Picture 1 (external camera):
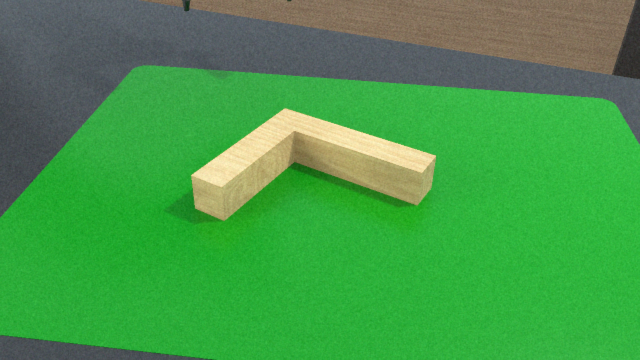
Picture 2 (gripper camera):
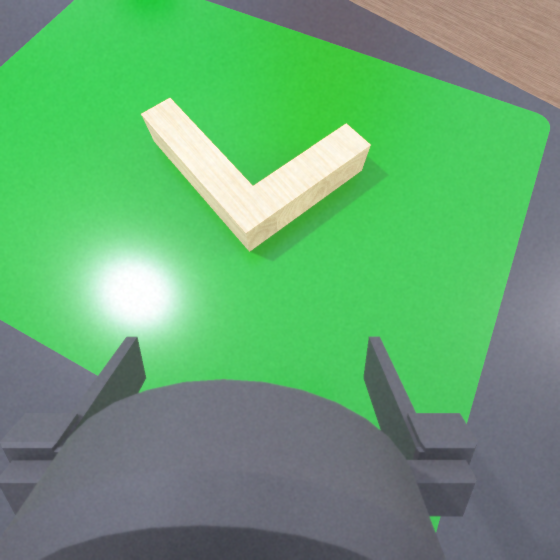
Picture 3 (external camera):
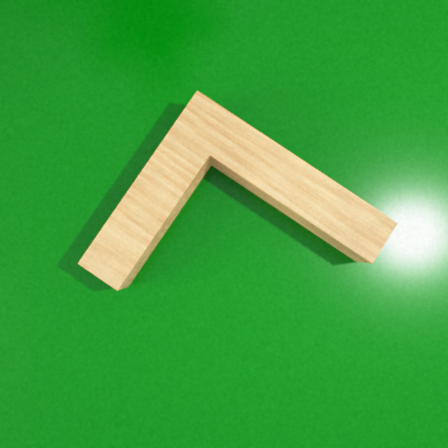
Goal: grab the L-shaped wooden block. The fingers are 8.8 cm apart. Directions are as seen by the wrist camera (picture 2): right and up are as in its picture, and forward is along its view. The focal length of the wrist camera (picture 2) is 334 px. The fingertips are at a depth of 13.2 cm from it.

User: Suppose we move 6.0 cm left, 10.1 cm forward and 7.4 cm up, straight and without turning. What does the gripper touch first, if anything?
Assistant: The L-shaped wooden block

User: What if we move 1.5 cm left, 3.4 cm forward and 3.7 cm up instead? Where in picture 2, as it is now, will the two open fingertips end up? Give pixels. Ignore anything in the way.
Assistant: (140, 267) and (317, 267)

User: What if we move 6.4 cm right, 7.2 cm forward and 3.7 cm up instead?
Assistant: (295, 268) and (439, 268)

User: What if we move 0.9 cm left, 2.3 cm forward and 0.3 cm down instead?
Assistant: (144, 350) and (333, 350)

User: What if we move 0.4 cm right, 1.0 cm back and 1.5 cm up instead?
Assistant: (143, 321) and (384, 321)
